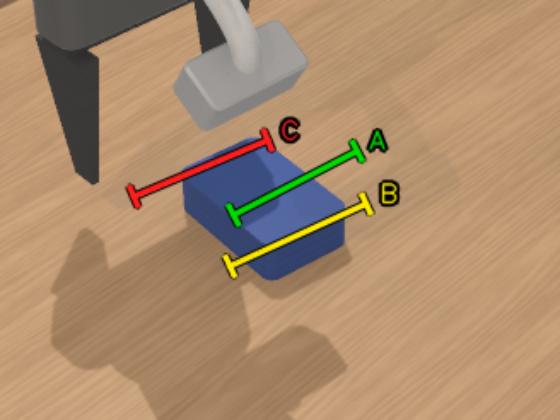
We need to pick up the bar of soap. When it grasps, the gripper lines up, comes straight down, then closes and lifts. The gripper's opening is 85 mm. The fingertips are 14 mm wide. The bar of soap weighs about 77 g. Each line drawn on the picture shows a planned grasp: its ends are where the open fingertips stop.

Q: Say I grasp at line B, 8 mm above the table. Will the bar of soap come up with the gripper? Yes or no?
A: Yes
